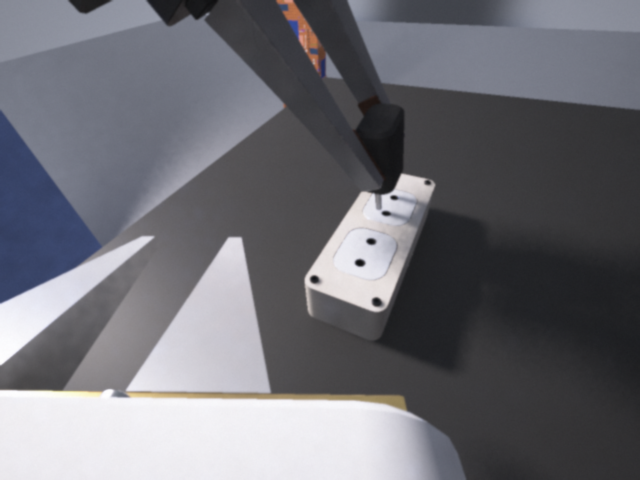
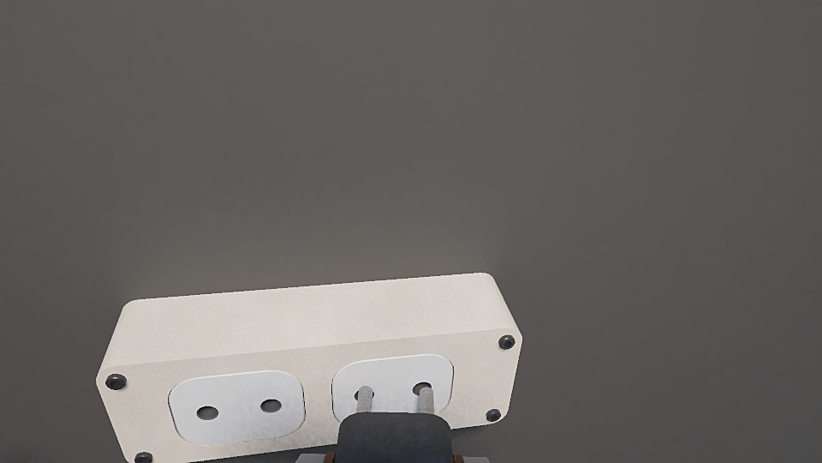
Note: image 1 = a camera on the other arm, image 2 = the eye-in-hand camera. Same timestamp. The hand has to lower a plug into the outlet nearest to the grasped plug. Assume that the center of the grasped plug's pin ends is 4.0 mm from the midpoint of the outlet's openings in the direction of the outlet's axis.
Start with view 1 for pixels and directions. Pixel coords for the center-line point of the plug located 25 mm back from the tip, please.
(382, 169)

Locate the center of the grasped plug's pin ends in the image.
(383, 198)

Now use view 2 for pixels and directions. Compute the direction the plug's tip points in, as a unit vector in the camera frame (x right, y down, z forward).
[0.00, -0.48, 0.88]

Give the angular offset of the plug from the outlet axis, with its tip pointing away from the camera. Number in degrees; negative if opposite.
6.2

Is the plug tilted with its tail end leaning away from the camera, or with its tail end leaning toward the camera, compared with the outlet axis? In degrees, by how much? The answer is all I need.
6.2° toward

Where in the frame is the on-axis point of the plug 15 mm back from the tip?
(395, 428)

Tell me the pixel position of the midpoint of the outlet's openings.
(393, 392)

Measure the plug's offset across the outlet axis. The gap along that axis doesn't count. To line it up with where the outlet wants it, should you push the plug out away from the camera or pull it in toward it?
Push out

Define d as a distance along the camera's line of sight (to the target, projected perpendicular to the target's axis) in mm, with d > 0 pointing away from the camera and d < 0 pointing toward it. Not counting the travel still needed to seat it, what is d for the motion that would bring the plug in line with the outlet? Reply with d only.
5.3

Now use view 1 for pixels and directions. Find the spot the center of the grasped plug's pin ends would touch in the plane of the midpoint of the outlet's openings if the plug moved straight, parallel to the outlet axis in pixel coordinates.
(382, 203)

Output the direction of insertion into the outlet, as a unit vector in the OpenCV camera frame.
[0.04, 0.72, 0.69]

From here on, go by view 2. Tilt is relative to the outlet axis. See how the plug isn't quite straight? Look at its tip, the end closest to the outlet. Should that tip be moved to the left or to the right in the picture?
Left

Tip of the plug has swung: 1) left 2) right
2

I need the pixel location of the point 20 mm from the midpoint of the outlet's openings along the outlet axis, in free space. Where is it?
(403, 444)

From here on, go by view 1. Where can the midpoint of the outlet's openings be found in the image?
(390, 205)

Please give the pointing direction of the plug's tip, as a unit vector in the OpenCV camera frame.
[0.19, 0.62, 0.77]

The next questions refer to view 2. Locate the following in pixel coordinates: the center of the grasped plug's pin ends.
(396, 390)

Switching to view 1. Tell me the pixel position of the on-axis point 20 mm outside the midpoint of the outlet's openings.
(394, 180)

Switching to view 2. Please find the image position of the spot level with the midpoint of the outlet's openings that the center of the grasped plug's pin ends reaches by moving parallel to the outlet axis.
(394, 380)

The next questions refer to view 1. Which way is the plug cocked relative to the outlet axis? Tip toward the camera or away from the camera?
away

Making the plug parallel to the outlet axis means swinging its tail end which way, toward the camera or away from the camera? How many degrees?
8.9° away

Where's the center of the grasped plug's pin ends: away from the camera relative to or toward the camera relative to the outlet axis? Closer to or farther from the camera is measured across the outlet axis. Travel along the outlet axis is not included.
away

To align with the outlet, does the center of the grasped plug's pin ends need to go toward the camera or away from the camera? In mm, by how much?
1.3 mm toward
